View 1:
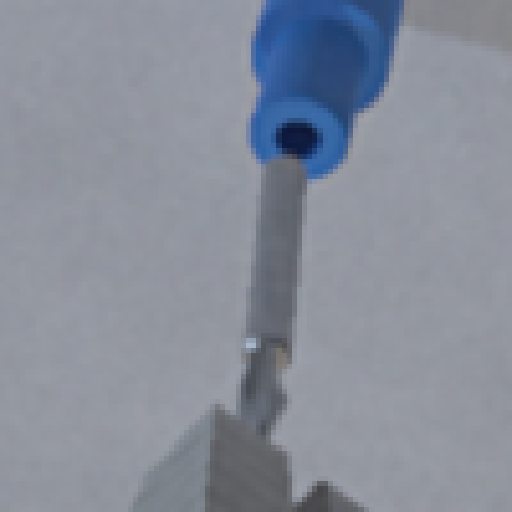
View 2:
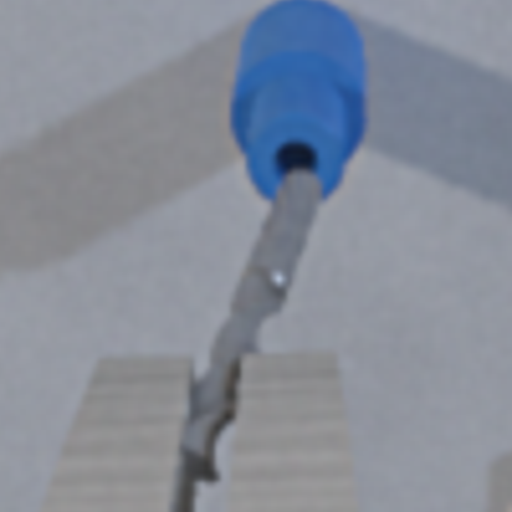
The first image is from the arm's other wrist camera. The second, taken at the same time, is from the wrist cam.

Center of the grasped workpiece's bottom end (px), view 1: (285, 171)
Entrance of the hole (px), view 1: (298, 140)
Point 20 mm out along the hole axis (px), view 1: (261, 274)
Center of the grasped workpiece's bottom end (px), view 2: (301, 190)
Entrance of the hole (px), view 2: (295, 162)
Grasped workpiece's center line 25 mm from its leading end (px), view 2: (258, 300)
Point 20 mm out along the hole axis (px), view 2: (291, 242)
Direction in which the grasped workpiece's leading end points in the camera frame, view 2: [0.10, -0.28, 0.95]
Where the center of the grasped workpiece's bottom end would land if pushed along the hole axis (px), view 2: (302, 167)
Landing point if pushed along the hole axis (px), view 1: (296, 132)
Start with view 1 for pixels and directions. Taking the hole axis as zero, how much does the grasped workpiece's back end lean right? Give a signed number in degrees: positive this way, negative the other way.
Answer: 5.8
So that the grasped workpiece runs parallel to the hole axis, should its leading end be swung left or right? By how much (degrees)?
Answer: Right, 5.8 deg
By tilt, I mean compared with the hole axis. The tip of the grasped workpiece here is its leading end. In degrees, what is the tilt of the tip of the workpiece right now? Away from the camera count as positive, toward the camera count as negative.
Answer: -2.7°
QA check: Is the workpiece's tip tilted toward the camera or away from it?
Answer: The tip is tilted 2.7° toward the camera.
